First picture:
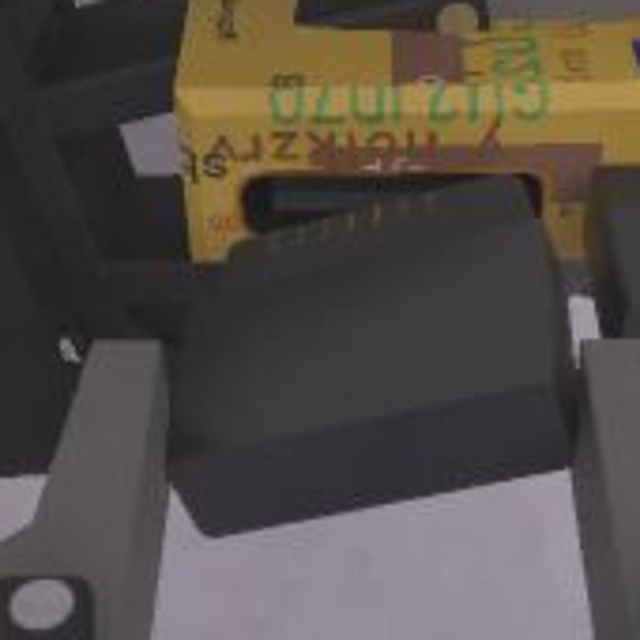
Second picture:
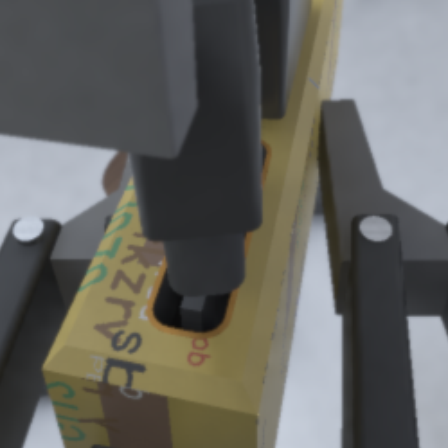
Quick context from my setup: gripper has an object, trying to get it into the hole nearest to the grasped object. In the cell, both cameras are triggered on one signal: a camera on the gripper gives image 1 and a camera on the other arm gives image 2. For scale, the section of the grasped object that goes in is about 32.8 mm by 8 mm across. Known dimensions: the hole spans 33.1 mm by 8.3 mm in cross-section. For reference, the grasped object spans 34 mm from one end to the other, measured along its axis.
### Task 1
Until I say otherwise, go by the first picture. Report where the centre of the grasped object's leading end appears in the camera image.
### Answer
(376, 236)
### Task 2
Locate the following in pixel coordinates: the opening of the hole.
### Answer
(391, 204)
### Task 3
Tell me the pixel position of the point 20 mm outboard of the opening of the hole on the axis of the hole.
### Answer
(394, 323)
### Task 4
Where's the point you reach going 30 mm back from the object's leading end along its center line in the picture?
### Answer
(367, 432)
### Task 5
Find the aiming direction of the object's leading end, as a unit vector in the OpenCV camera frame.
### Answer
[0.09, -0.64, 0.76]
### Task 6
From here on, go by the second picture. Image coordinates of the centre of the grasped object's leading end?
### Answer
(197, 181)
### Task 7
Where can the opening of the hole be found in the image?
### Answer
(216, 221)
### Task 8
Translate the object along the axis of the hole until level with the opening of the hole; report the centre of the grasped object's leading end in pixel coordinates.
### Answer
(199, 228)
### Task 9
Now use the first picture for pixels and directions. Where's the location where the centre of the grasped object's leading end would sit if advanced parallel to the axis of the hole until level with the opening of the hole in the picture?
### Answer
(376, 192)
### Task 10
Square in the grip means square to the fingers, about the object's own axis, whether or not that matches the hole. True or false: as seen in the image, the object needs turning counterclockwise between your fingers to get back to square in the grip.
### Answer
False
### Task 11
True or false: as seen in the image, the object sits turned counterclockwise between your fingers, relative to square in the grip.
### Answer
True
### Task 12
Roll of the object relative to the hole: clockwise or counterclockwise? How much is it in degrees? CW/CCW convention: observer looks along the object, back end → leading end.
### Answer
Counterclockwise, 18°
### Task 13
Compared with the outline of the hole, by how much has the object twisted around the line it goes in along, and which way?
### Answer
Anticlockwise, 18°.
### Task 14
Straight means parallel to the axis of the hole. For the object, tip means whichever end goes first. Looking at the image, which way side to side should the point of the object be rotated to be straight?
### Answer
Left
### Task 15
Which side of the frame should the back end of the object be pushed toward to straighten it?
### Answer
Right
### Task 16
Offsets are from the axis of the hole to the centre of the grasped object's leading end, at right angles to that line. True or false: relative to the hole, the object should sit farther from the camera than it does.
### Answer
True
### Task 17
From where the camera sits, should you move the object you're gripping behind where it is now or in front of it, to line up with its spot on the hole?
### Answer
Behind
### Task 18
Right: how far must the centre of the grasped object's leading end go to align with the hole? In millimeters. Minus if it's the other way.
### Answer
1.6
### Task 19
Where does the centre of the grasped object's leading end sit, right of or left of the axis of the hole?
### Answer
Left
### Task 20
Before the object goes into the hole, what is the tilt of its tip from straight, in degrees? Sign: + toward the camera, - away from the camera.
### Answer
-2°
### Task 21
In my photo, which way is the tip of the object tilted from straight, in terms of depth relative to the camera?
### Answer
Away from the camera
